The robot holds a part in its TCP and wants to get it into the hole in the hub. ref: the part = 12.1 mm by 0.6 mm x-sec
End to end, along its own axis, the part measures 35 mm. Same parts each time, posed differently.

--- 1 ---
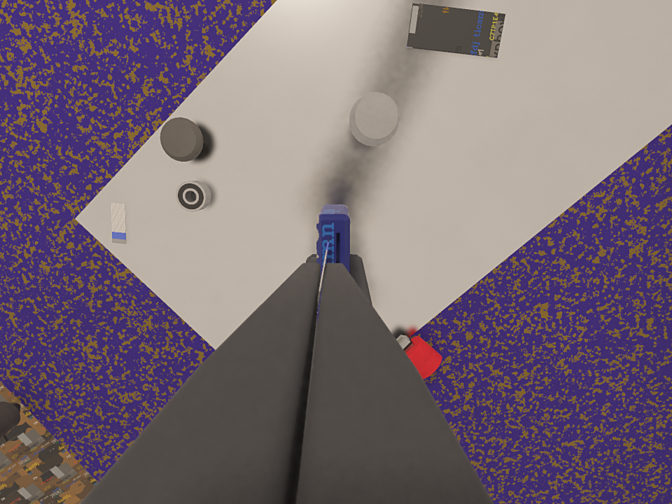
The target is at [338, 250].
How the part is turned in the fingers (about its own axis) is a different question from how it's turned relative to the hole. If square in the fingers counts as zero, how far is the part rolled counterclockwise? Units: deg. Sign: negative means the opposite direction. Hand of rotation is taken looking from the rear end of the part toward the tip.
-8

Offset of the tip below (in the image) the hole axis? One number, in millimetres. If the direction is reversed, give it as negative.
0.2

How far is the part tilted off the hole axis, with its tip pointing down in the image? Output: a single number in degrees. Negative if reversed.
-15

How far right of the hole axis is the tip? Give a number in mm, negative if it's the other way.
-4.1

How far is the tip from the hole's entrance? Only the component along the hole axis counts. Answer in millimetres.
Hard to tell from nearly end-on: roughly 0 to 7 mm. A look from the side would settle it.

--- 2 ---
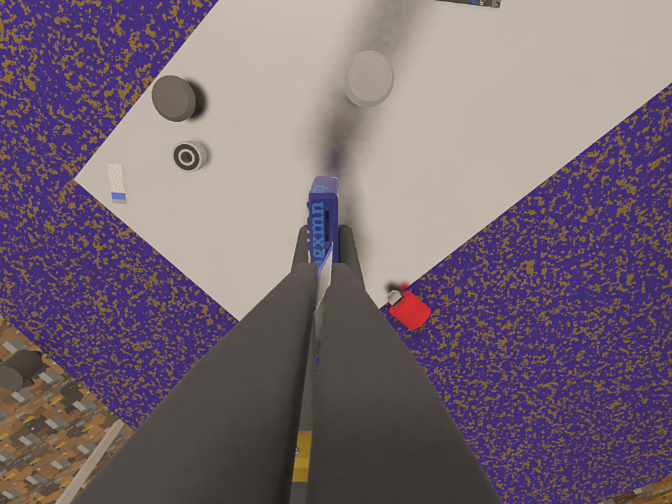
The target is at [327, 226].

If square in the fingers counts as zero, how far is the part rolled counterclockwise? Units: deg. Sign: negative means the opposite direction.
-26

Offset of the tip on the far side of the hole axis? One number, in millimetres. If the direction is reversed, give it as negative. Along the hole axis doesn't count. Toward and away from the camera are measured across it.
6.8

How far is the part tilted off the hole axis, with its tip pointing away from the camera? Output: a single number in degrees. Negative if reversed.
0

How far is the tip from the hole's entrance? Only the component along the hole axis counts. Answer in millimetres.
14.6 mm

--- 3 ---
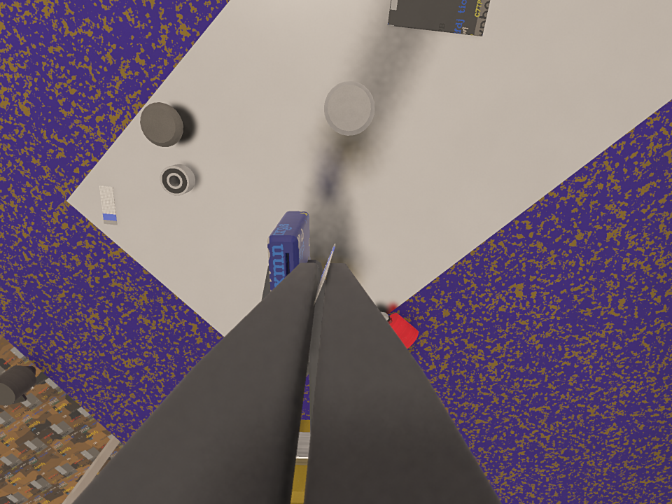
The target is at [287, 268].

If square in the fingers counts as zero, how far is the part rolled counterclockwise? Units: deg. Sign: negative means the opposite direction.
-21

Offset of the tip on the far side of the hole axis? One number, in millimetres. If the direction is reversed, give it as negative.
-13.0

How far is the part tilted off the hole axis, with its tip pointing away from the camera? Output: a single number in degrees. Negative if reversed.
3

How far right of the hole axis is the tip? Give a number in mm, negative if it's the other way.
14.5

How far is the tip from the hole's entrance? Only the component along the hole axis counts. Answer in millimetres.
9.4 mm

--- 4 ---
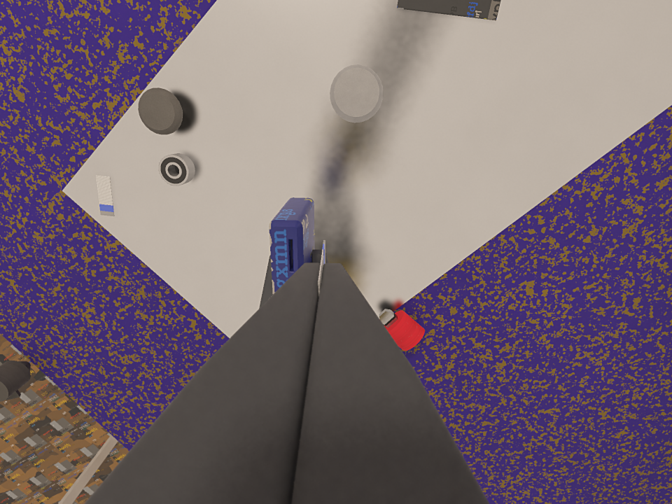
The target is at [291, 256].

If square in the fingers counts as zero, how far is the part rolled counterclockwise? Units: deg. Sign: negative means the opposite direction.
0

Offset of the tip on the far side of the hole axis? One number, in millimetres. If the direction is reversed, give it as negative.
-4.6

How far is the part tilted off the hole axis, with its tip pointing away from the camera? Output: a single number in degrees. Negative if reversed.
0

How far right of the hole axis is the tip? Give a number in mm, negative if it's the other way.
11.8

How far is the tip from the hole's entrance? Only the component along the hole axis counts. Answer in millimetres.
0.3 mm

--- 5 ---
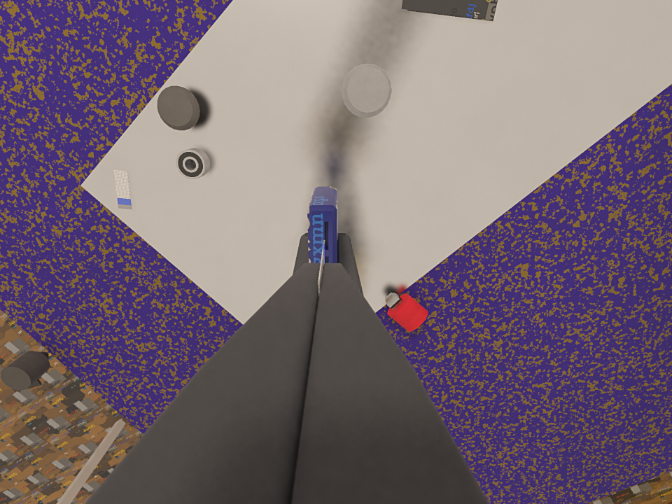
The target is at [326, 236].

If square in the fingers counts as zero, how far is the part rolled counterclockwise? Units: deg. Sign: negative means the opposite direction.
0

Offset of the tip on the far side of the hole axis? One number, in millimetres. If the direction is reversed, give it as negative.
0.0

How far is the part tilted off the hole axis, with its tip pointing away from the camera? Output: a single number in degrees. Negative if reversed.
0

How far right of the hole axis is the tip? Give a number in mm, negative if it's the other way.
0.0

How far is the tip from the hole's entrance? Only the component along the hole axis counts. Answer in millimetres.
22.1 mm

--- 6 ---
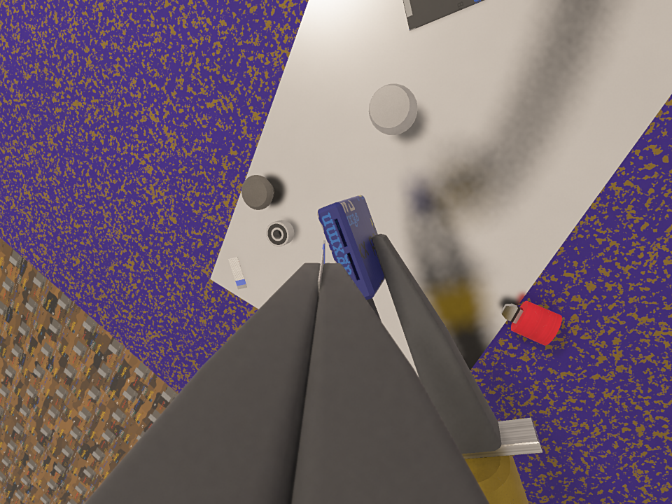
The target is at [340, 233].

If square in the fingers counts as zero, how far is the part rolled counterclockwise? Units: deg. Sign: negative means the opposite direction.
0

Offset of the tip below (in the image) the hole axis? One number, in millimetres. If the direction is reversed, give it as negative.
3.7

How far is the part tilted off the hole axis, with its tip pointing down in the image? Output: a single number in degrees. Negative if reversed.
-7

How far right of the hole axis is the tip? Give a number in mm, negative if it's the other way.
1.7

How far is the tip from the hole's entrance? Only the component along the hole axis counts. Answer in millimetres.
25.9 mm

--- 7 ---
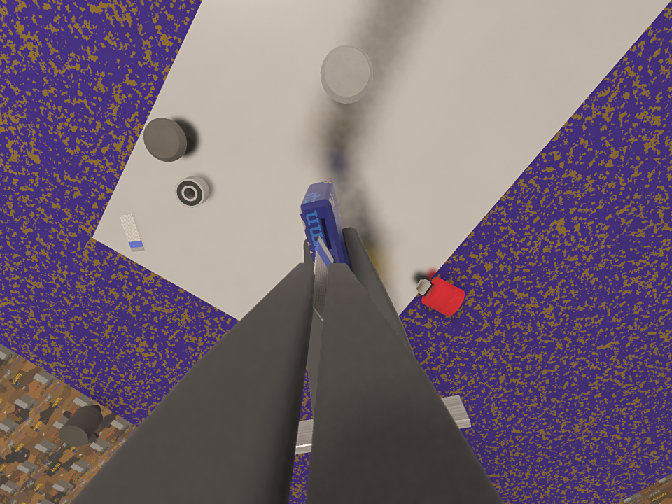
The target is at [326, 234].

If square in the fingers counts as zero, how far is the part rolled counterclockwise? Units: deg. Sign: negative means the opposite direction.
25

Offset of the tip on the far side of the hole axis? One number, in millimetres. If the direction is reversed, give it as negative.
2.1

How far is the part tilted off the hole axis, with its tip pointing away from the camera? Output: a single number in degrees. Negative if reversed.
-15

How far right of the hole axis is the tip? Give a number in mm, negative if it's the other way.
0.4

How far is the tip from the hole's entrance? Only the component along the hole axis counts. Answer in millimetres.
8.8 mm

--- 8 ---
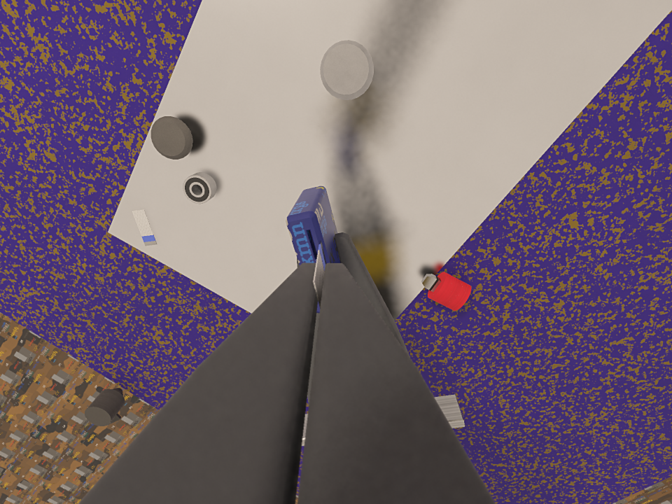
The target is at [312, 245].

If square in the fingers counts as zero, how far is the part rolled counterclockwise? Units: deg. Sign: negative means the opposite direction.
12

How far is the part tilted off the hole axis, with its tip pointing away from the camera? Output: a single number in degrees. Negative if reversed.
4

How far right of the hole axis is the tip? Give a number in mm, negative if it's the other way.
5.2

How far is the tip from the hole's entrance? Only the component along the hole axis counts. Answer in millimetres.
8.5 mm
